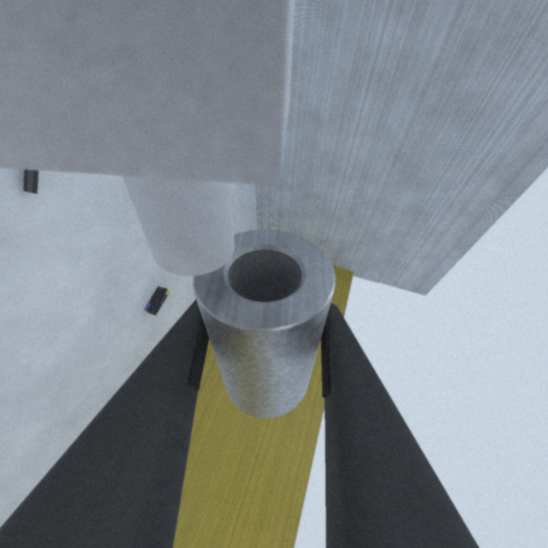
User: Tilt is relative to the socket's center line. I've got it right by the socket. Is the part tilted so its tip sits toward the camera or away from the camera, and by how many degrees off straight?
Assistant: Tip toward the camera, 3°
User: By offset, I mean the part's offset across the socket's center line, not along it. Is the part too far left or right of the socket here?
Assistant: left
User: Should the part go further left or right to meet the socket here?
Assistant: right
